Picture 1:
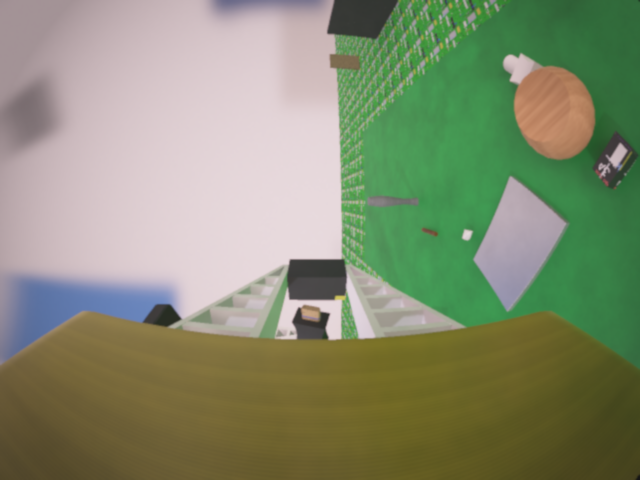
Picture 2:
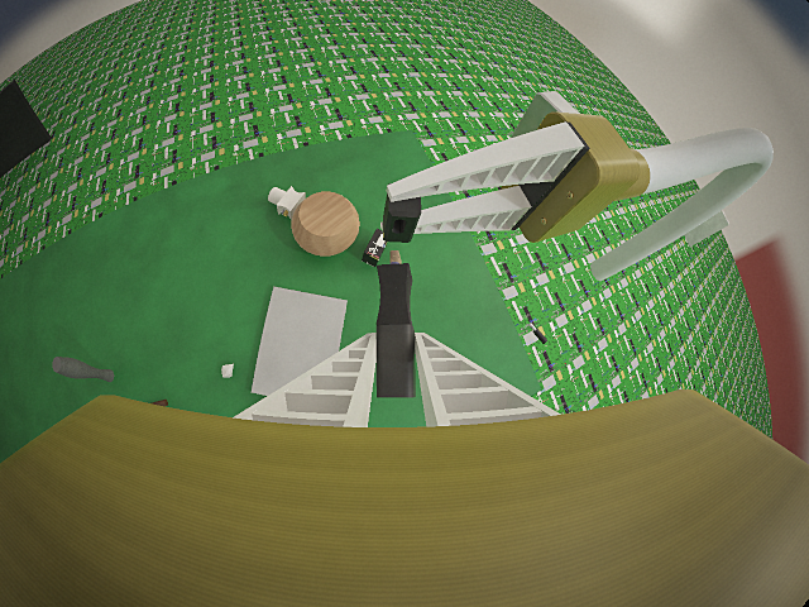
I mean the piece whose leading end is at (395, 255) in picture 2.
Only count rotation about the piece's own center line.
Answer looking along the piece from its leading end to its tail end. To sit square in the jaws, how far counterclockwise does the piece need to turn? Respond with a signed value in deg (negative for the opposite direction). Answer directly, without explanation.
7
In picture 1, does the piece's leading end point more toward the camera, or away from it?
toward
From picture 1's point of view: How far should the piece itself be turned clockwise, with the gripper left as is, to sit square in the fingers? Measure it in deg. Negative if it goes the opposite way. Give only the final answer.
-7
